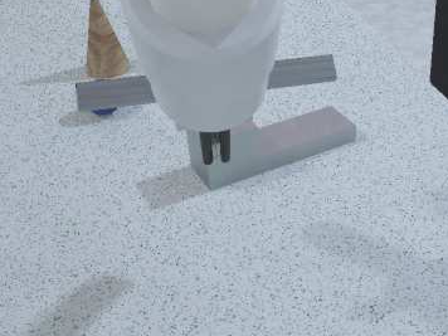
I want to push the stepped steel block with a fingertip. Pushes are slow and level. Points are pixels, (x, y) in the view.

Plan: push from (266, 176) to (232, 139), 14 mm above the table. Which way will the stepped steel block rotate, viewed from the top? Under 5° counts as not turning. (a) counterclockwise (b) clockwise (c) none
b
